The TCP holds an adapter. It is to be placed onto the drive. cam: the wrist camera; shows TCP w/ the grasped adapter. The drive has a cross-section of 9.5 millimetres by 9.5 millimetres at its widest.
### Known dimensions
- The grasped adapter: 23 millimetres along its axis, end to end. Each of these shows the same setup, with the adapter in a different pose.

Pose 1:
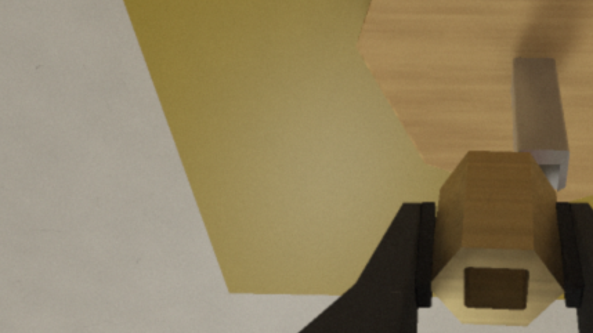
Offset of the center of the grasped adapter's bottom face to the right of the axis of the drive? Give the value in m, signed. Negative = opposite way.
-0.0083
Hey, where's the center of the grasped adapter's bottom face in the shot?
(498, 189)
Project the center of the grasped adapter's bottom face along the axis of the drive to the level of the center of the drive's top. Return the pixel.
(497, 179)

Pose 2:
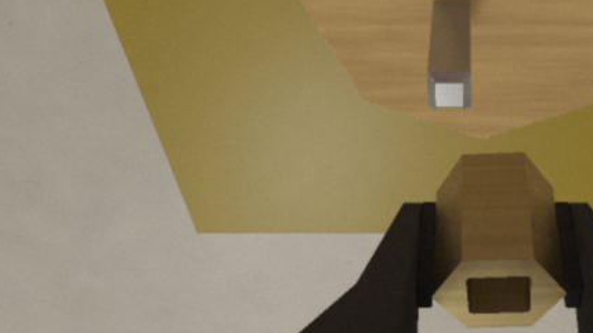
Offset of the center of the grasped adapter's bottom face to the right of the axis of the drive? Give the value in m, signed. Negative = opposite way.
+0.0088
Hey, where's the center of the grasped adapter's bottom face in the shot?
(494, 188)
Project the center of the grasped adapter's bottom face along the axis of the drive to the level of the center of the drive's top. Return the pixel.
(490, 96)

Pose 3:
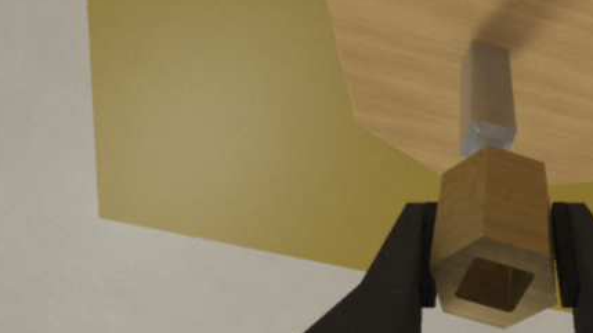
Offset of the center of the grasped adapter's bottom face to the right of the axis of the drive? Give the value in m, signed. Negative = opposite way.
+0.0014
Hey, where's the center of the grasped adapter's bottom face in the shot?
(497, 189)
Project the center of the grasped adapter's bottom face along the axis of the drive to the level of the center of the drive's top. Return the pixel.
(495, 150)
